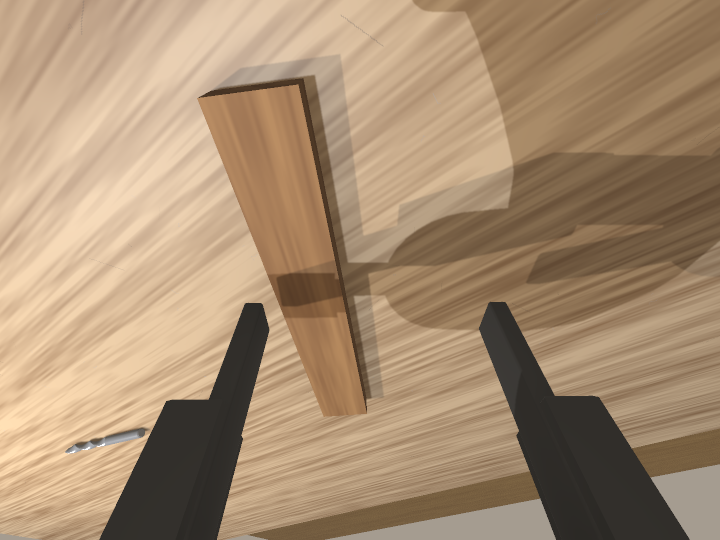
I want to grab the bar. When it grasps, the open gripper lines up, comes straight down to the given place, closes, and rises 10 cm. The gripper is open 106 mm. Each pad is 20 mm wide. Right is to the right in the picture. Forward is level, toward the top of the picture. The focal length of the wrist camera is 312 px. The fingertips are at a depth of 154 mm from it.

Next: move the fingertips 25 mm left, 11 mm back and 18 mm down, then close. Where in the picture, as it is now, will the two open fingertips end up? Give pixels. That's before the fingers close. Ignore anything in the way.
(232, 304) and (422, 304)

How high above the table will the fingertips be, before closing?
7 mm

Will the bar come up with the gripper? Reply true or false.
true
